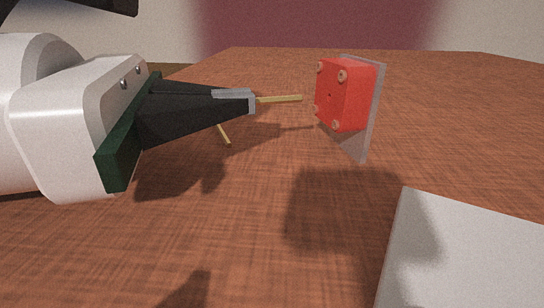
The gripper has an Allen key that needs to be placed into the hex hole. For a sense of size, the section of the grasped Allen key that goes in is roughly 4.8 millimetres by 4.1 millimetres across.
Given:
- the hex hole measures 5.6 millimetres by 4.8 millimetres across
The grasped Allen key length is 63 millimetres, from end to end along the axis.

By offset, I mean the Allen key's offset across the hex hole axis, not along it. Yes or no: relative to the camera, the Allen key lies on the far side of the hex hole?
No
